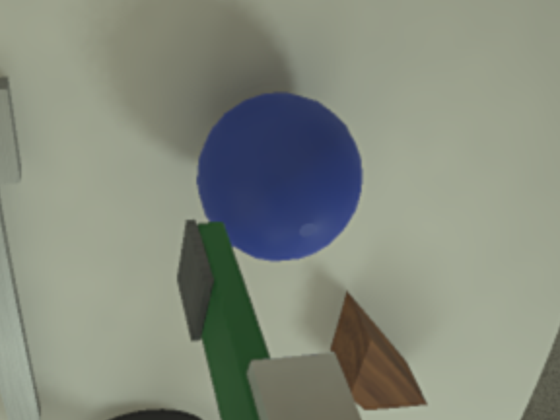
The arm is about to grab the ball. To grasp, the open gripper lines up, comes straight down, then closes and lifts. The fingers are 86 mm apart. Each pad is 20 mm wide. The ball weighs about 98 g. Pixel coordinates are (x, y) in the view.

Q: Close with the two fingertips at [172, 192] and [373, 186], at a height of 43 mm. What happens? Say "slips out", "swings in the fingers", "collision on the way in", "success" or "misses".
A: success
